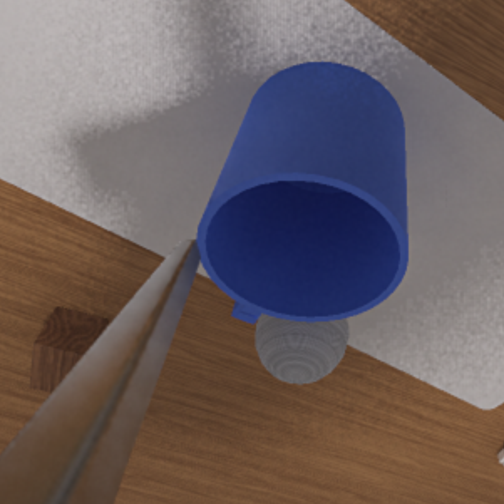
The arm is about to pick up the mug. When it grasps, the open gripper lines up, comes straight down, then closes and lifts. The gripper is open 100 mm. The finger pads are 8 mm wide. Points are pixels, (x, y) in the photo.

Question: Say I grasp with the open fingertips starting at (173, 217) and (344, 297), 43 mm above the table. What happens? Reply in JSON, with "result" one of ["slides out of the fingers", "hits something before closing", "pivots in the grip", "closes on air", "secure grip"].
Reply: {"result": "secure grip"}
